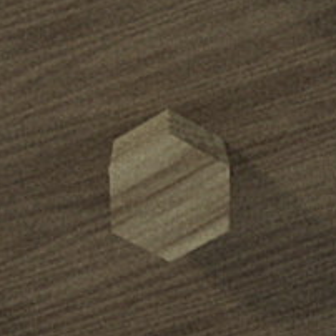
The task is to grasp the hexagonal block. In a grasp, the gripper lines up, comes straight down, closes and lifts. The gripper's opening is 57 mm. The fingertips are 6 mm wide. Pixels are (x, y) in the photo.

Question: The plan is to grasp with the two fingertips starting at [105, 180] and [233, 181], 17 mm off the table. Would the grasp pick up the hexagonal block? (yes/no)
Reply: yes
